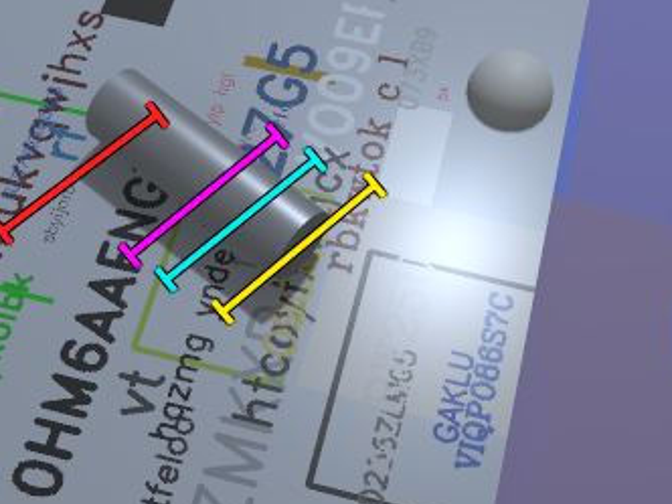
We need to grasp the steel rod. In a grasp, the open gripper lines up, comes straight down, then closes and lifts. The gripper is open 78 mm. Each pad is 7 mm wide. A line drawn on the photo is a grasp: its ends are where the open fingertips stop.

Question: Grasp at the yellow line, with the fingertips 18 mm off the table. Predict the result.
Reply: It slips out of the fingers as they lift.
